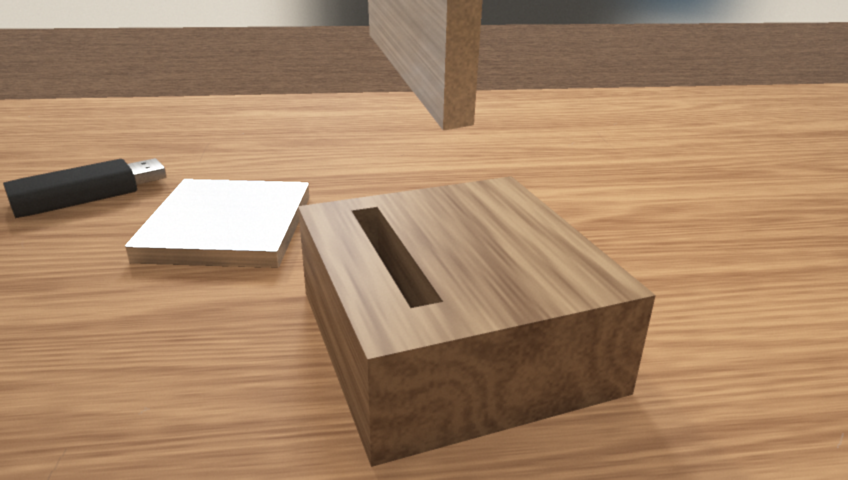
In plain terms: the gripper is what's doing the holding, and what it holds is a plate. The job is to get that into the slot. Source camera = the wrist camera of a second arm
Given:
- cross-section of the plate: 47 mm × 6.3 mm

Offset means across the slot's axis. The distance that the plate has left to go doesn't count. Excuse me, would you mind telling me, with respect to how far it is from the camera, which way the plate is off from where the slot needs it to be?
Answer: Too far from the camera

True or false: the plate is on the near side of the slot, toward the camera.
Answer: False

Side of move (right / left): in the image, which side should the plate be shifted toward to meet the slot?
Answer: Left

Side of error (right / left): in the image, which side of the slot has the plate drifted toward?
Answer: Right

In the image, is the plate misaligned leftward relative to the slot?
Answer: No

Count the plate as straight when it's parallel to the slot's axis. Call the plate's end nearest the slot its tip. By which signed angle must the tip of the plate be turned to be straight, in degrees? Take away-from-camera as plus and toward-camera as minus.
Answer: -11°

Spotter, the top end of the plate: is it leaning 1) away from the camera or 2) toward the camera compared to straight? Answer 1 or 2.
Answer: 2
